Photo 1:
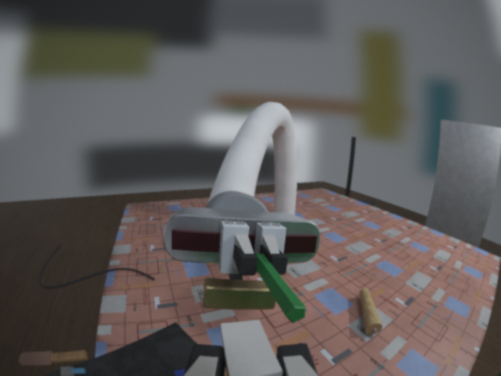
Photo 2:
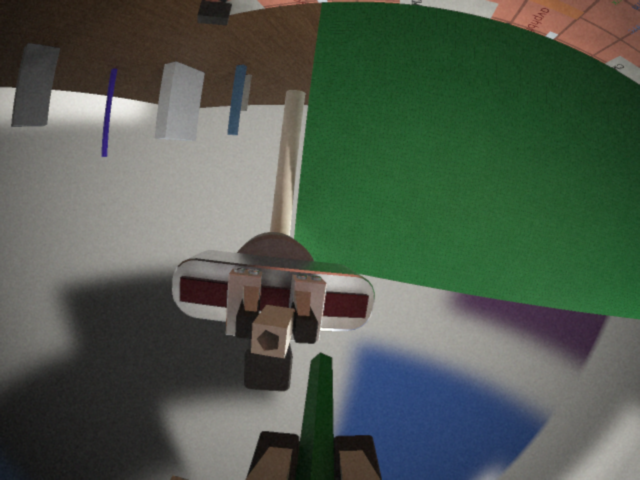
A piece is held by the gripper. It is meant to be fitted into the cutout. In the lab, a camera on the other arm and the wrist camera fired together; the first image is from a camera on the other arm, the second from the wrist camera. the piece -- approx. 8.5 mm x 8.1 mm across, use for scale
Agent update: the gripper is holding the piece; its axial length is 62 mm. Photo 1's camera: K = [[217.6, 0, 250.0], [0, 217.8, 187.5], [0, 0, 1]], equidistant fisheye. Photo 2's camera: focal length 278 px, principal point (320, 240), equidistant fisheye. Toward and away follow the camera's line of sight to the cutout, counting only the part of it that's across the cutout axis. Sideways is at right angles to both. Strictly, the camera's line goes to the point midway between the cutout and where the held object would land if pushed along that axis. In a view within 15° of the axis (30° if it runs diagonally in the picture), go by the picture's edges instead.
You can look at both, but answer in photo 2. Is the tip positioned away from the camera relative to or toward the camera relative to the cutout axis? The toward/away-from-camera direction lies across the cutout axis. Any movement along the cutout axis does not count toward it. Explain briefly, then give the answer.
Tip at (322, 361), cutout at (268, 341)
Gap along the axis ≈ 0.3 mm
Pushed straight in, it lands at (322, 360)
Its miss has a component of 7.0 px away from the camera
Scale that way ≈ 2.25 px/mm
Offset = 7.0 / 2.25 = 3.1 mm
So: away
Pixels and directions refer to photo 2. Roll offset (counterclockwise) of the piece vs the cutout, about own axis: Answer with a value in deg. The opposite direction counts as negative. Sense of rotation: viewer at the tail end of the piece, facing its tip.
-1
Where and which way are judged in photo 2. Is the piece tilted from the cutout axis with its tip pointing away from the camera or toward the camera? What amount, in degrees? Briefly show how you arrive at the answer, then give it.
Tip at (322, 361)
50 mm back along its center line: (316, 456)
If it were straight, that would be at (320, 452)
The difference has a component of 4.3 px away from the camera
At about 2.73 px/mm, that's 4.3 / 2.73 = 1.6 mm
Its tail end leans asin(1.6 / 50) = 2° that way, so its tip points toward the camera
So: 2° toward
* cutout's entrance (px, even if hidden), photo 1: (240, 335)
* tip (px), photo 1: (297, 315)
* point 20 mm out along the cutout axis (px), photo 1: (233, 307)
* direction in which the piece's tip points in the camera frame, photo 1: [0.21, 0.05, -0.98]
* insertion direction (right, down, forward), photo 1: [0.20, 0.02, -0.98]
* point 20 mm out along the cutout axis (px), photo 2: (257, 364)
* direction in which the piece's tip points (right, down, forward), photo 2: [0.03, -0.07, 1.00]
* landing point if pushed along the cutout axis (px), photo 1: (297, 315)
